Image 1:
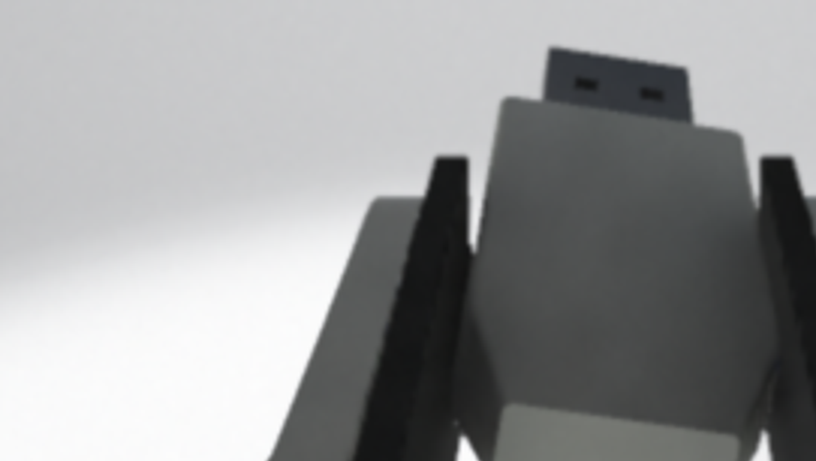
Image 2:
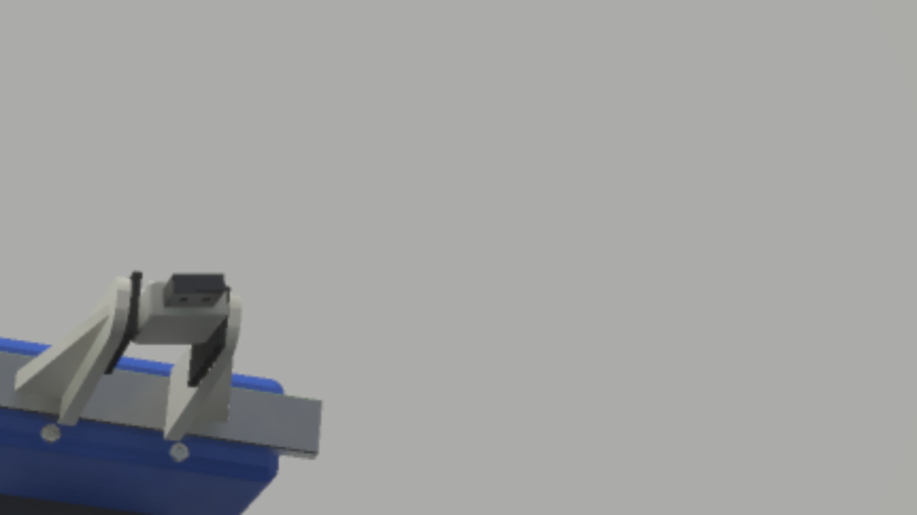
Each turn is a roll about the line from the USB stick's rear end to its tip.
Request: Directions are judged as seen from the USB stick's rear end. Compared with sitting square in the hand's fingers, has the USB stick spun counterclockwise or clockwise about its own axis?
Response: Clockwise
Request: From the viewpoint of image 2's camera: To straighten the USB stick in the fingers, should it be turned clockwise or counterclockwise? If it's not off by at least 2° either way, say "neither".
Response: Clockwise
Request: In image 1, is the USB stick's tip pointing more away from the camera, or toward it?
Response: Away
